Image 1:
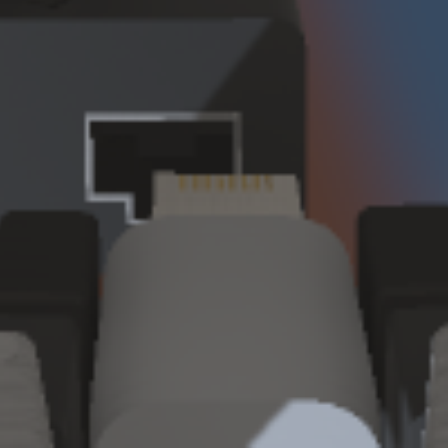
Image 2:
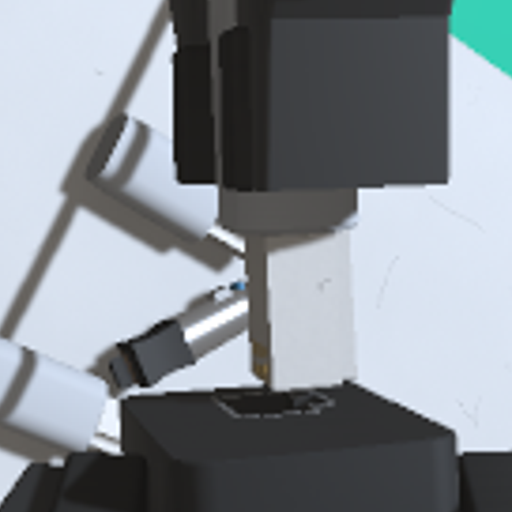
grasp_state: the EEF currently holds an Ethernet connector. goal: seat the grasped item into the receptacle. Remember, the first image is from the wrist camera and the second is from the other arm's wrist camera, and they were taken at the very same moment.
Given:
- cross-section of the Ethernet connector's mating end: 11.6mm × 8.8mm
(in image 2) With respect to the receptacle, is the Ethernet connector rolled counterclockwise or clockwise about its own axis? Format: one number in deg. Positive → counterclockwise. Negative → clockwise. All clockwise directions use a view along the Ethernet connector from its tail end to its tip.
-2
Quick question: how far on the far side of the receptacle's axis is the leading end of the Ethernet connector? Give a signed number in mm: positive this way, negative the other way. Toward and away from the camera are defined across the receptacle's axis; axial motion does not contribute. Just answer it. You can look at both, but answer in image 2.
5.9
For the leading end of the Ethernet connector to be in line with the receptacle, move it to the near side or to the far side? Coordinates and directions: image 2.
near side
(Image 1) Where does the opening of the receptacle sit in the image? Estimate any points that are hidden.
(163, 157)
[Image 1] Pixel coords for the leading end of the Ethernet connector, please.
(224, 209)
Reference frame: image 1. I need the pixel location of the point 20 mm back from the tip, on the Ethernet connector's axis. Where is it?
(229, 310)
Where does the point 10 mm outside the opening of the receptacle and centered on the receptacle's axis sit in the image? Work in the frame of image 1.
(161, 202)
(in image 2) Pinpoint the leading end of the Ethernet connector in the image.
(295, 381)
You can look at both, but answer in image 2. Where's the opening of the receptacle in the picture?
(264, 404)
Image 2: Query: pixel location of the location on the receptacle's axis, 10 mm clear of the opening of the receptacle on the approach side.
(258, 299)
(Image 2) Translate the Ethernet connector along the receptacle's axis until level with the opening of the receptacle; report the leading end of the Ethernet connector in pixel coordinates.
(296, 392)
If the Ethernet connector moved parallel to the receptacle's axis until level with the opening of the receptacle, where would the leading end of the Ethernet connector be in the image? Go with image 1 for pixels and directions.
(224, 203)
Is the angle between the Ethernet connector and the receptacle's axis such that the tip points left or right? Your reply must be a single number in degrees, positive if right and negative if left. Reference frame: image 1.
0
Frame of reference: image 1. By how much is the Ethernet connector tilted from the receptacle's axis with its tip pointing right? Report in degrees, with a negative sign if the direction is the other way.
0
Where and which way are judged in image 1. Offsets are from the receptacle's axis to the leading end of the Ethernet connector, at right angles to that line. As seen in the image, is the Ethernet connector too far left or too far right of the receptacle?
Too far right
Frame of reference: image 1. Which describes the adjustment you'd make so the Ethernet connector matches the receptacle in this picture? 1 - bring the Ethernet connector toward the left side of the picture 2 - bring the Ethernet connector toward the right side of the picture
1
